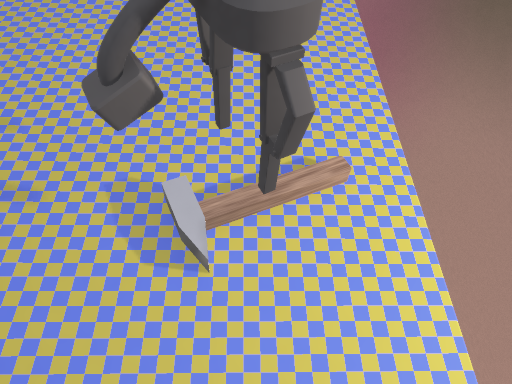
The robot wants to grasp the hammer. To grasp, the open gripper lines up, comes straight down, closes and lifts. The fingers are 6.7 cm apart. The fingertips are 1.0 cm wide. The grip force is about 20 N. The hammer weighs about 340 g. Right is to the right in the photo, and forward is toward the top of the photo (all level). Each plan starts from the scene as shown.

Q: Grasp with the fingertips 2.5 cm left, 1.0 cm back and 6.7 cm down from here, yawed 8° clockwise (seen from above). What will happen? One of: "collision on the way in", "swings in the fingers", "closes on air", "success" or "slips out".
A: success

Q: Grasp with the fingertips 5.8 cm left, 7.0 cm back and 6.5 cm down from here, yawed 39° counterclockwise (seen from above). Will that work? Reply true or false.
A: false

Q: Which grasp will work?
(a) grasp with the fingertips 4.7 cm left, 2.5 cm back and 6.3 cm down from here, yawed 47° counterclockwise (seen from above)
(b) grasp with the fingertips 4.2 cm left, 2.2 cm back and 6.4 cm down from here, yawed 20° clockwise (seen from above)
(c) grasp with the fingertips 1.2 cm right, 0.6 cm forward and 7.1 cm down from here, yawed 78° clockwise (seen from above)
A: (a)

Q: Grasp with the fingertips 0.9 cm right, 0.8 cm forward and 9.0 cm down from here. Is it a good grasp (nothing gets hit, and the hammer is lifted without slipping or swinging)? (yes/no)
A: no
